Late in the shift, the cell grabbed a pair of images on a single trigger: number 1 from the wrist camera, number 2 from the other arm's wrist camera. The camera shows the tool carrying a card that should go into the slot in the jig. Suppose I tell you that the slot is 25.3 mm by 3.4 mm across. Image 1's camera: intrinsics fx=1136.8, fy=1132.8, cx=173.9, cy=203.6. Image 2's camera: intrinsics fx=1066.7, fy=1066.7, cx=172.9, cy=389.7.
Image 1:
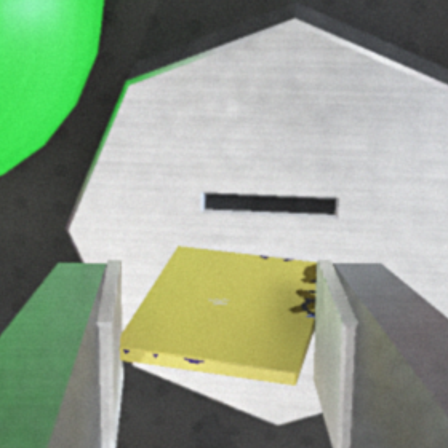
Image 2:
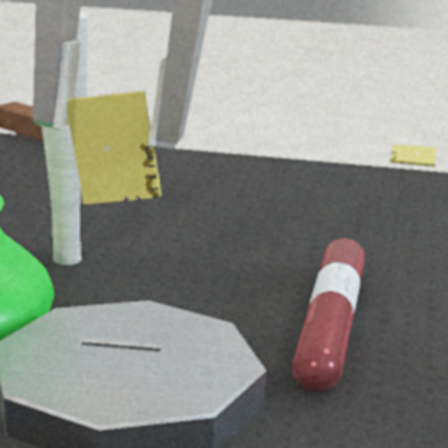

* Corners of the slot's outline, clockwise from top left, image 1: [203, 194], [336, 199], [335, 216], [203, 210]
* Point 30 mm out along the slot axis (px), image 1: [263, 275]
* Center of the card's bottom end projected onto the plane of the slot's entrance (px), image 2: [121, 331]
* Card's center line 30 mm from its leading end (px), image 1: [206, 358]

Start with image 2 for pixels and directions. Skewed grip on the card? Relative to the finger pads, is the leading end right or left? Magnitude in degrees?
Right, 16°
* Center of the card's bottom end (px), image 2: [122, 199]
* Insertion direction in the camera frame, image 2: [-0.03, 0.87, 0.49]
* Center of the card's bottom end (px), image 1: [254, 260]
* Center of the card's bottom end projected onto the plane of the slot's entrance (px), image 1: [264, 157]
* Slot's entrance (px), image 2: [120, 345]

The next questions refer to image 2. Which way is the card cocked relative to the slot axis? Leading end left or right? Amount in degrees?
Right, 9°

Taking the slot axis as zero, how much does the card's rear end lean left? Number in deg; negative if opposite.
9

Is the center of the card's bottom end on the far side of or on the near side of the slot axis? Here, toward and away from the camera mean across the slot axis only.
Far side

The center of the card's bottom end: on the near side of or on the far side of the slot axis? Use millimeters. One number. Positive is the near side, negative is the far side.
-9.9
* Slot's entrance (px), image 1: [269, 205]
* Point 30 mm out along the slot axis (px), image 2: [120, 257]

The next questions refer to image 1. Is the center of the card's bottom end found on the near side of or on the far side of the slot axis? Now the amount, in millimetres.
Near side, 9.8 mm

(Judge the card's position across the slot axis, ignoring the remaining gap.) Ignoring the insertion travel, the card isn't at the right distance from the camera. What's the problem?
It's too close to the camera.

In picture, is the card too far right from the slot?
No

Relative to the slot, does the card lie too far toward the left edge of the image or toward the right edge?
It lies too far toward the left edge.
